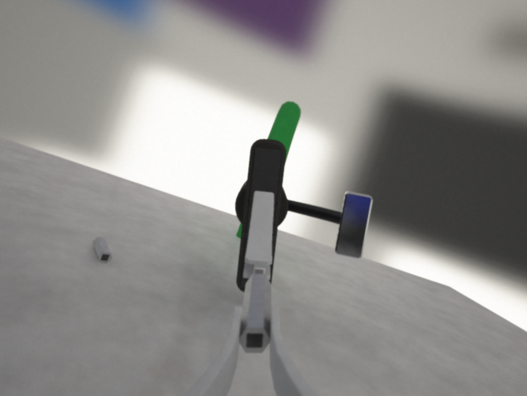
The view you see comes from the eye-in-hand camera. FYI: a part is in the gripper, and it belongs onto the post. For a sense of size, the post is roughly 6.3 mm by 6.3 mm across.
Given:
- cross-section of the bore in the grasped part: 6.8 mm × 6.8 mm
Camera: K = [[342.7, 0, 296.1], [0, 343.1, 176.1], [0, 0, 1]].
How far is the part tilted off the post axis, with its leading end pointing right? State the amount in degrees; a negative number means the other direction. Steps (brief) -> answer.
Leading end at (258, 283)
30 mm back along its center line: (256, 317)
If it were straight, that would be at (256, 311)
The difference has a component of 0.5 px left
At about 2.23 px/mm, that's 0.5 / 2.23 = 0.2 mm
Its back end leans asin(0.2 / 30) = 0° that way
Final answer: 0
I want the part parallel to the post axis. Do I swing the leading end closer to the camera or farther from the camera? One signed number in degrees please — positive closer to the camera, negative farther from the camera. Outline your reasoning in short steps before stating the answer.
If it were straight, the part would be seen about 23° from end-on
It's seen about 29° from end-on
Its back end leans 29 - 23 = 6° farther from the camera, so its leading end points closer to the camera
Final answer: -6
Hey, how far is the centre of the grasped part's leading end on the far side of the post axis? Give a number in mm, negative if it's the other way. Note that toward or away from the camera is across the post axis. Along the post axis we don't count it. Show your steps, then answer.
Leading end at (258, 283), post at (258, 273)
Gap along the axis ≈ 10.3 mm
Pushed straight on, it lands at (258, 276)
Its miss has a component of 2.5 px farther from the camera
Scale that way ≈ 1.71 px/mm
Offset = 2.5 / 1.71 = 1.5 mm
Final answer: 1.5
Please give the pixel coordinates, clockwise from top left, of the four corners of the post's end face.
(254, 268), (264, 269), (263, 278), (253, 277)
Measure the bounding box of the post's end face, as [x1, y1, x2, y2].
[253, 268, 264, 278]
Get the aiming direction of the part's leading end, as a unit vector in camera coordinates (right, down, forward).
[-0.07, -0.21, 0.98]
